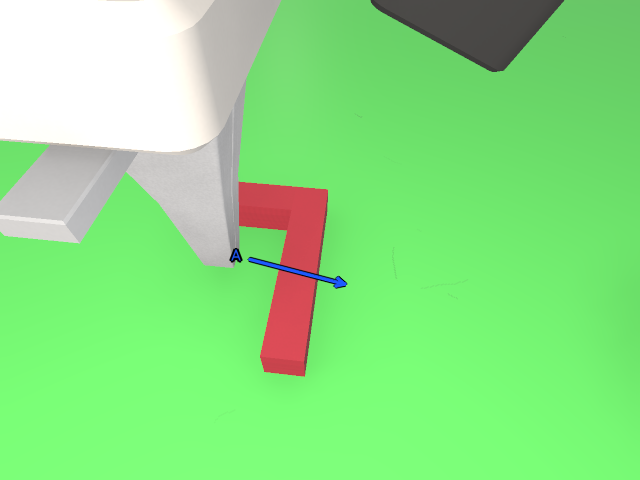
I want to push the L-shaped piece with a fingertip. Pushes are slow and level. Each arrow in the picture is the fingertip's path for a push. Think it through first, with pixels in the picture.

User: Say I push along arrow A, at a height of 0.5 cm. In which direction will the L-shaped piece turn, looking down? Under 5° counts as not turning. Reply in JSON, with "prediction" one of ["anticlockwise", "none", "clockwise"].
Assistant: Center of mass: (274, 241)
Path: (249, 259) to (344, 284)
Looking along the push, its line passes 1.1 cm right of the center of mass.
Pushing on the right turns it counterclockwise.
Answer: {"prediction": "anticlockwise"}
